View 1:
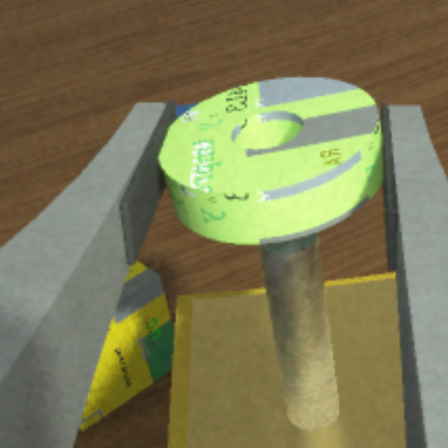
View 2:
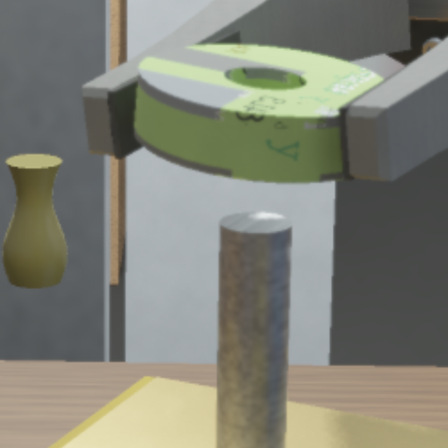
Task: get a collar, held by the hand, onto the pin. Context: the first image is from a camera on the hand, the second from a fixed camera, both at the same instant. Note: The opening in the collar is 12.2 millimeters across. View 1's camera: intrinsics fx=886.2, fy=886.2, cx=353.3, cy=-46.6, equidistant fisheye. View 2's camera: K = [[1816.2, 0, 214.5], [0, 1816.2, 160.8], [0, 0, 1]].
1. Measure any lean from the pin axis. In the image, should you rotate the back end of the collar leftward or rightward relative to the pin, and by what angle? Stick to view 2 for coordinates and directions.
Leftward, 4.2°
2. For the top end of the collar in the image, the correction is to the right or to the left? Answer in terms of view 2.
left
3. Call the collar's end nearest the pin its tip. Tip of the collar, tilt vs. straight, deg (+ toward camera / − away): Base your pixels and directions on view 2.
-3.3°
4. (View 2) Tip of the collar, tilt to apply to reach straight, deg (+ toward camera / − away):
3.3°
